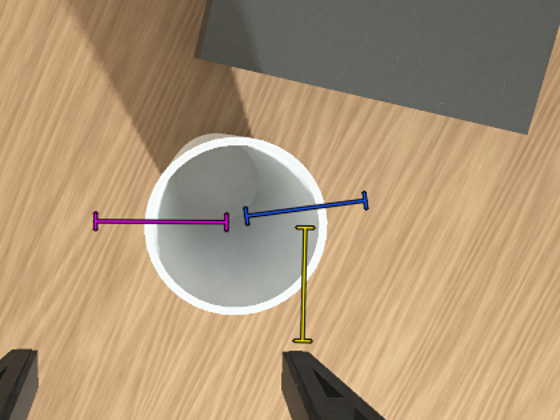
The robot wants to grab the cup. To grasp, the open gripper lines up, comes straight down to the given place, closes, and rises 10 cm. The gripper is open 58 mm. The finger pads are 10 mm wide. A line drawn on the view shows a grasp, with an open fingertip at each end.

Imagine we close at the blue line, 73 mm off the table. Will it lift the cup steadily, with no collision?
Yes.
